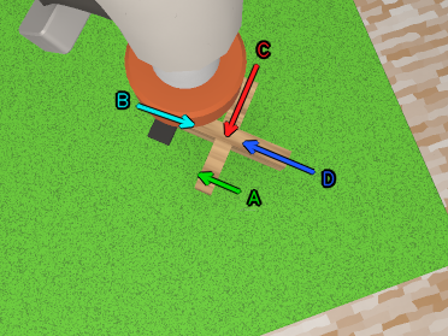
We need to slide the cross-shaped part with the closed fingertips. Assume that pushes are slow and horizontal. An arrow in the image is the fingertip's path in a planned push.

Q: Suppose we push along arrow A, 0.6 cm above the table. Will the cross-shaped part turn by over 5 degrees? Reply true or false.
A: true
